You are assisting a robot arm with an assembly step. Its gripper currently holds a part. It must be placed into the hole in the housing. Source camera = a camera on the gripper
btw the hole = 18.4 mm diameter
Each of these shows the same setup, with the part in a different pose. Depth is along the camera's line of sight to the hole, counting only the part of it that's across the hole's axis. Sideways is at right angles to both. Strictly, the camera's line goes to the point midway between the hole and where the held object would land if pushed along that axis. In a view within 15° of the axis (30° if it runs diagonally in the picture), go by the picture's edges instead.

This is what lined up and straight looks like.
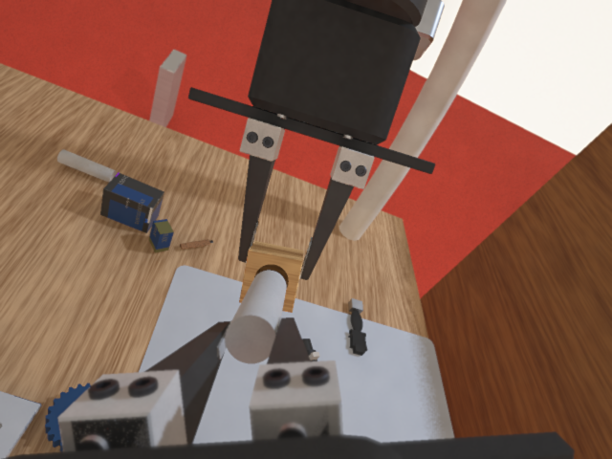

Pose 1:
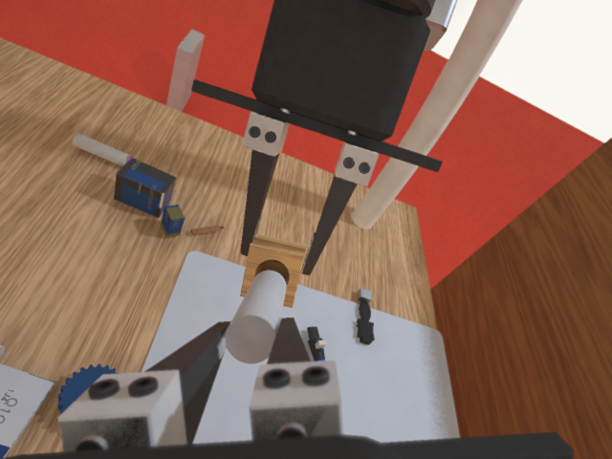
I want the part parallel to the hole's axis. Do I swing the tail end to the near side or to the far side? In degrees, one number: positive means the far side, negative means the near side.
3
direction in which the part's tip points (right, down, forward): [-0.01, -0.14, 0.99]

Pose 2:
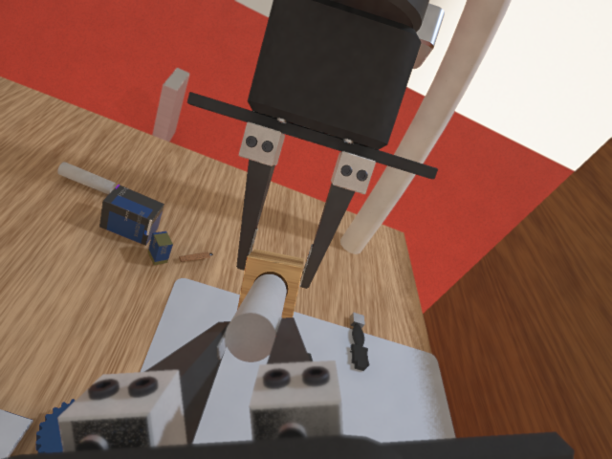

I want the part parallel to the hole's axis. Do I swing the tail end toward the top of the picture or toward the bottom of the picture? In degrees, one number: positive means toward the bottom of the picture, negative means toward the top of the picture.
0
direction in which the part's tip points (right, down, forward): [-0.01, -0.10, 1.00]

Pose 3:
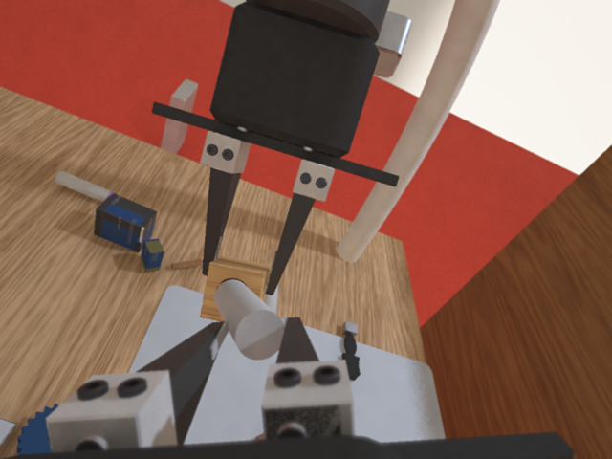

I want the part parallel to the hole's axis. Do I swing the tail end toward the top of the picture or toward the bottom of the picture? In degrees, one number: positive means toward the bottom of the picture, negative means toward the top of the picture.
1
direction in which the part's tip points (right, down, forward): [-0.34, -0.05, 0.94]

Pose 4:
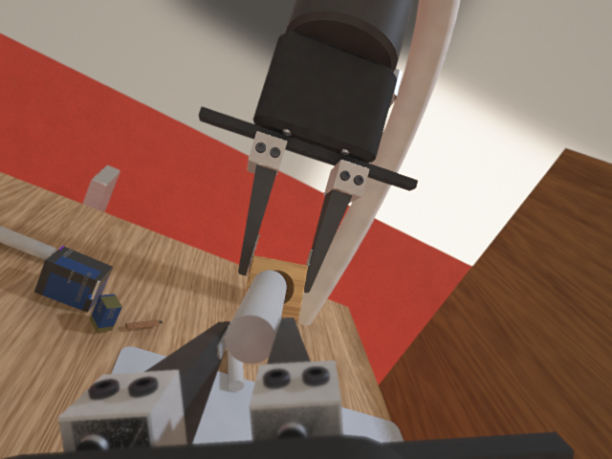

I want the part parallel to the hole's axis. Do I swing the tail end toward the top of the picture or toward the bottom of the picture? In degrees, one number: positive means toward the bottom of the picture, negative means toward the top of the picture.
-18
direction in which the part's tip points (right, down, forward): [-0.01, -0.14, 0.99]

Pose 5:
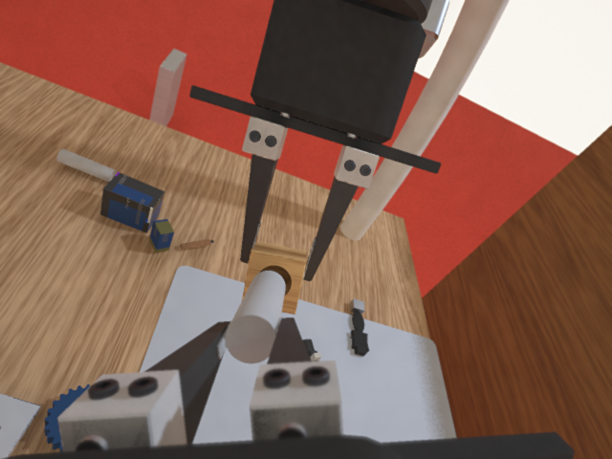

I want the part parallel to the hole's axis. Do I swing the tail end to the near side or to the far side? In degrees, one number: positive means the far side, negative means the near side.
0
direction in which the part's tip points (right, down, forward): [-0.02, -0.14, 0.99]

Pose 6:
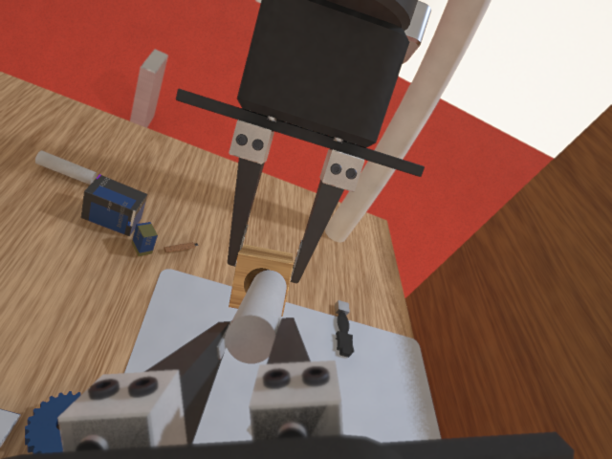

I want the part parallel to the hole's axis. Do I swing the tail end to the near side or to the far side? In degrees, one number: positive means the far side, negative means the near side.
-1
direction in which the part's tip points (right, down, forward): [-0.01, -0.14, 0.99]

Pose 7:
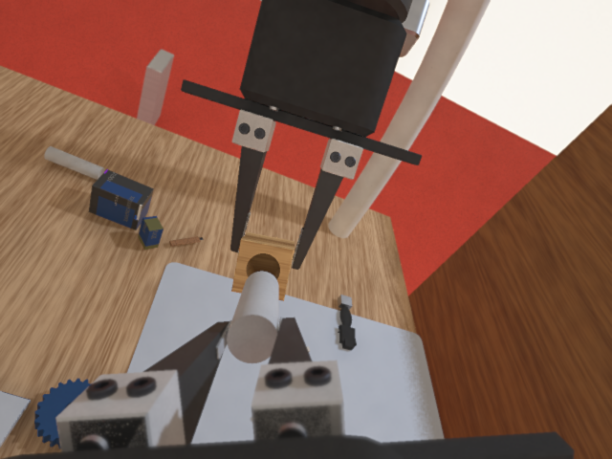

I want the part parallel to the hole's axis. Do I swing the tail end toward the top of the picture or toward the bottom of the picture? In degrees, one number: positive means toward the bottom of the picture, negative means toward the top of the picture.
0
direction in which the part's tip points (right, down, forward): [-0.08, -0.13, 0.99]
